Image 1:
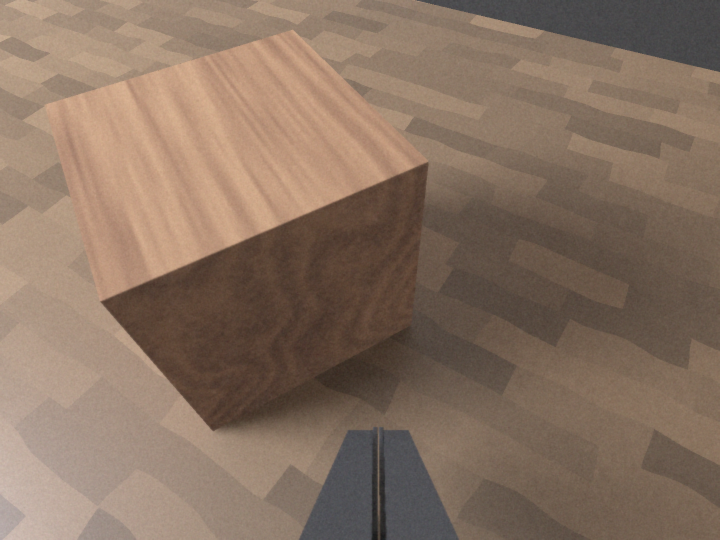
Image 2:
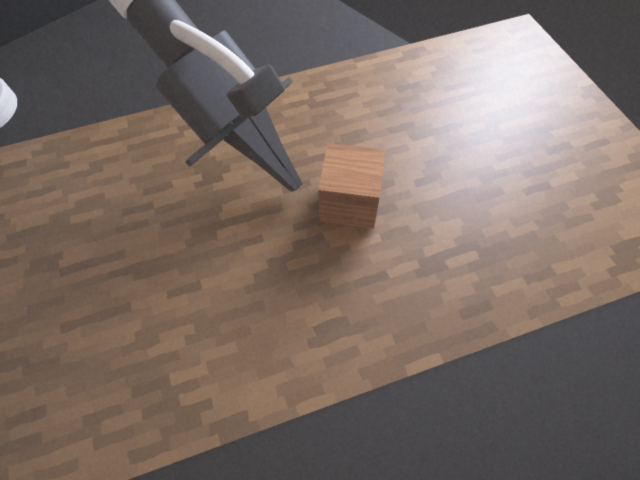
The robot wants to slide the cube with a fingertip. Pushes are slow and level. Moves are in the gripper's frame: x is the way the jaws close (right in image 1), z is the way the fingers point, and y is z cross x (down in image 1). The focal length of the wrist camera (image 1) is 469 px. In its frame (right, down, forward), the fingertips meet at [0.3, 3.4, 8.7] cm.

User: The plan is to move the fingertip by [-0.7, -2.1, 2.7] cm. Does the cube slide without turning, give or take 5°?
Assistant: No

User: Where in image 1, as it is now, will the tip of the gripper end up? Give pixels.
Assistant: [348, 300]

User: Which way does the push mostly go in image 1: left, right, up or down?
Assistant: up
